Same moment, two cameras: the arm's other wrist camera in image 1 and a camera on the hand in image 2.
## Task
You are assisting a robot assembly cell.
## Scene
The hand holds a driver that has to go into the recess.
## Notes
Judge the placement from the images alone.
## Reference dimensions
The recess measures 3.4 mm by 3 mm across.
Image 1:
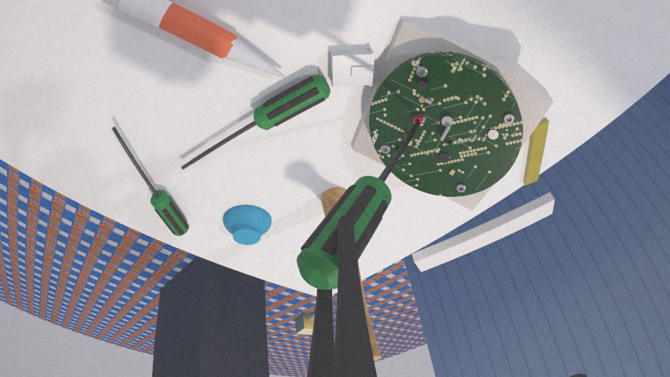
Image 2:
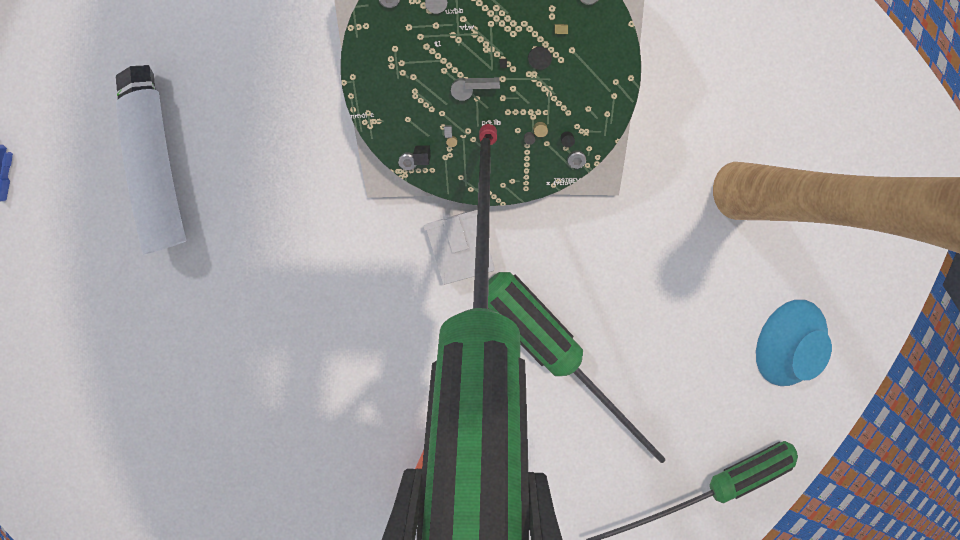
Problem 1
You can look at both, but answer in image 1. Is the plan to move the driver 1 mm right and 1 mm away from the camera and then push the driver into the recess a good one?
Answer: No. That move goes the wrong way. Tilt the driver's back end 5° right, pivoting on its tip. Turn it 3° counterclockwise, as seen from its back end. Move the driver 1 mm left and 1 mm away from the camera. Then push it straight in.
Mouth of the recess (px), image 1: (417, 121)
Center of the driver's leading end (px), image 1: (417, 124)
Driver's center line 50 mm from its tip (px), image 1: (391, 164)
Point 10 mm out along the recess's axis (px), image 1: (414, 128)
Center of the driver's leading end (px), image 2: (485, 141)
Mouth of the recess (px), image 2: (488, 137)
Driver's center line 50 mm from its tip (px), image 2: (482, 252)
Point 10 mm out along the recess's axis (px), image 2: (488, 151)
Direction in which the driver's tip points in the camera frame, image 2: [0.03, -0.73, 0.68]
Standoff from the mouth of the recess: 4 mm
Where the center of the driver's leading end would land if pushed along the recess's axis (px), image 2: (485, 135)
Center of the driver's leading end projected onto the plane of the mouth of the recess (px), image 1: (419, 121)
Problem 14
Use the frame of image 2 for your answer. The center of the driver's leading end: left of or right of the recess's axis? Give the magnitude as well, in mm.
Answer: Left, 1 mm
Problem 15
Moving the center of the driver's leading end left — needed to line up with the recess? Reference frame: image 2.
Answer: No
